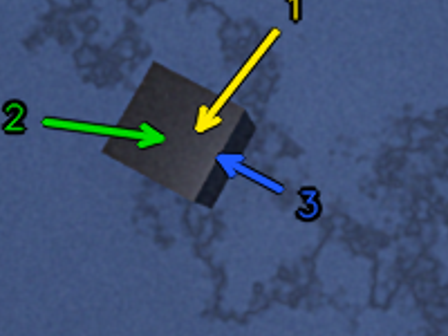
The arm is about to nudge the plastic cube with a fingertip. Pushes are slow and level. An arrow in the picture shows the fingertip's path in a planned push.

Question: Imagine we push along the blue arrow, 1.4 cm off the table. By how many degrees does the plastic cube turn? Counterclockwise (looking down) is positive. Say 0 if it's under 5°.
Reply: 0
